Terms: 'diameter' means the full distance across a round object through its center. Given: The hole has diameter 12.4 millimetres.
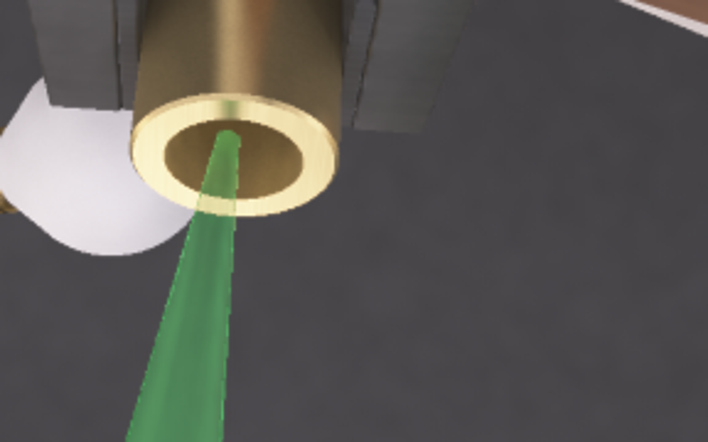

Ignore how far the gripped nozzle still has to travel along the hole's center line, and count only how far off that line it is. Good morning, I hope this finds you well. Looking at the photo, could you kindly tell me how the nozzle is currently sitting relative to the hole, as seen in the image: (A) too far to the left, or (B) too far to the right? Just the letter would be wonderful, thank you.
A

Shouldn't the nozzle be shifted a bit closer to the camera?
No

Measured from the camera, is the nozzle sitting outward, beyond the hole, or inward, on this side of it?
Inward

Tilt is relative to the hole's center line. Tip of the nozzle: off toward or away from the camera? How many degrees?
Away, 2°

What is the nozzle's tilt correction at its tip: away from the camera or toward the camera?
The tip needs 2° toward the camera.

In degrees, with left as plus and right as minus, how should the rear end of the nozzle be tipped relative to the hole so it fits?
-4°

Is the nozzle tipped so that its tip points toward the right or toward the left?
Its tip points toward the right.

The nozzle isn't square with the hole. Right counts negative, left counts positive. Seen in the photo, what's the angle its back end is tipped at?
4°
